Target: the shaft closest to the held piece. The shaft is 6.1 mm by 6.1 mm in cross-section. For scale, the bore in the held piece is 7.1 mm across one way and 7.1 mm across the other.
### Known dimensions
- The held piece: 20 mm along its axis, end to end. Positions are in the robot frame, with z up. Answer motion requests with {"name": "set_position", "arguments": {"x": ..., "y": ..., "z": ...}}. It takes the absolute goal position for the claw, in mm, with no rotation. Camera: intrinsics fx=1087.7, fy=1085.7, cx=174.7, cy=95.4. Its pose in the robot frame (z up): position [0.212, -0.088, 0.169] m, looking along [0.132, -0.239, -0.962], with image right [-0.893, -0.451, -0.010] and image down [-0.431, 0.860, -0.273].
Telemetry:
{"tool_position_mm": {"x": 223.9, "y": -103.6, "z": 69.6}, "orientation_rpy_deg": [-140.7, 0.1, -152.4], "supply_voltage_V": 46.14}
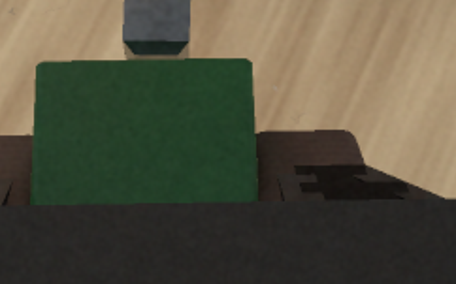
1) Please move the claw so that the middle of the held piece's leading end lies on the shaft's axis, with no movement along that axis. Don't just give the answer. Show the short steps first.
Now at {"x": 223.9, "y": -103.6, "z": 69.6}
Move by {"x": -0.7, "y": -0.3, "z": 0.1}
x: 223.9 - 0.7 = 223.2
y: -103.6 - 0.3 = -103.9
z: 69.6 + 0.1 = 69.7
Answer: {"name": "set_position", "arguments": {"x": 223.2, "y": -103.9, "z": 69.7}}
